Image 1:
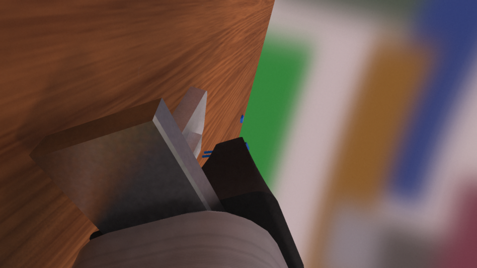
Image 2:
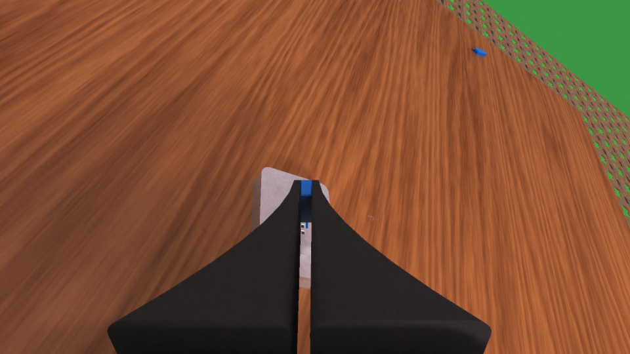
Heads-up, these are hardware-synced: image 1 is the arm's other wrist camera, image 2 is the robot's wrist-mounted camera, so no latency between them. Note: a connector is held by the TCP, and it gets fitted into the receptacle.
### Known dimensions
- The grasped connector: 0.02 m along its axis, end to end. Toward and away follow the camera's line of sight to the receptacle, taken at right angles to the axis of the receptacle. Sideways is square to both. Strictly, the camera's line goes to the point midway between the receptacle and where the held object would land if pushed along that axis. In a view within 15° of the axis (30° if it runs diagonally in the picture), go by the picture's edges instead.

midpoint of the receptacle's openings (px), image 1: (196, 152)
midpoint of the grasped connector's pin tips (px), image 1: (203, 154)
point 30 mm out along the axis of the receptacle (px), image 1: (263, 173)
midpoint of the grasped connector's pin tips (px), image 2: (307, 224)
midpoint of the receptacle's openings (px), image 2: (303, 229)
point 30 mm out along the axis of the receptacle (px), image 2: (352, 181)
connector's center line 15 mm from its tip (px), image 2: (306, 197)
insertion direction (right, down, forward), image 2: [-0.50, 0.56, 0.66]
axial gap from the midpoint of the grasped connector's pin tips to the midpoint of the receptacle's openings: 3 mm
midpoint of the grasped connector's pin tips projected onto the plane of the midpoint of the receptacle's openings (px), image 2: (302, 228)
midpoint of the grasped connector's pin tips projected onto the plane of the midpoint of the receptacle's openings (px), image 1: (196, 152)
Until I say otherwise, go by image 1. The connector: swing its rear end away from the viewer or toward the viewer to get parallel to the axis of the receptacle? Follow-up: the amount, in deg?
Hard to tell from this view: somewhere between 6° away and 38° away. A closer look or another angle would help.
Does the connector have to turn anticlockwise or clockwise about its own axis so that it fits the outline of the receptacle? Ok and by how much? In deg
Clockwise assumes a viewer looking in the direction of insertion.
Unclear from this view: somewhere between 21° clockwise and 11° anticlockwise. I'd look again from closer, or from another side.
